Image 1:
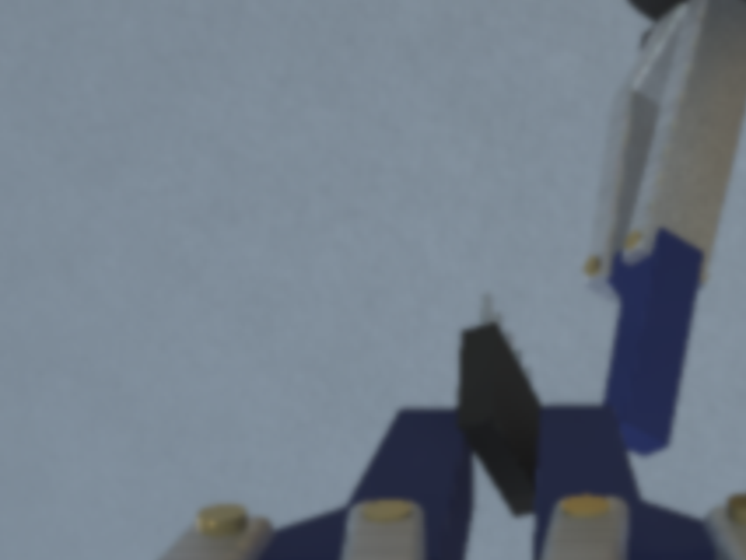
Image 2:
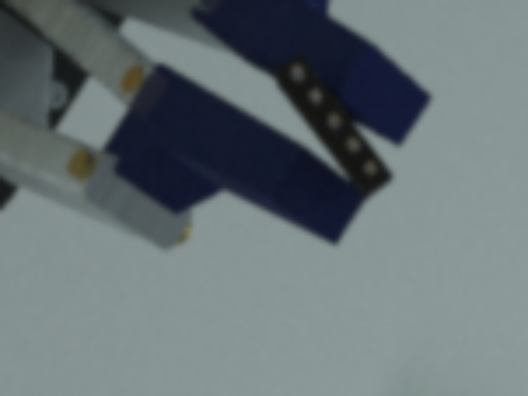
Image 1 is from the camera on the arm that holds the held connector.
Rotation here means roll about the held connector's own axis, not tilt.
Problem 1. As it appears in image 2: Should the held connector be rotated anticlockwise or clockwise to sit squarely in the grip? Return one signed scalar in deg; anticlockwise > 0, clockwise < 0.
18

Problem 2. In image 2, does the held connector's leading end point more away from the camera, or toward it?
toward

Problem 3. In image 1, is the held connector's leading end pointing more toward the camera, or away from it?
away

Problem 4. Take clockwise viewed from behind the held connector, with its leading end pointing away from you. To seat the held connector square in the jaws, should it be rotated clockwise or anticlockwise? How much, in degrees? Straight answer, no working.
clockwise, 18°
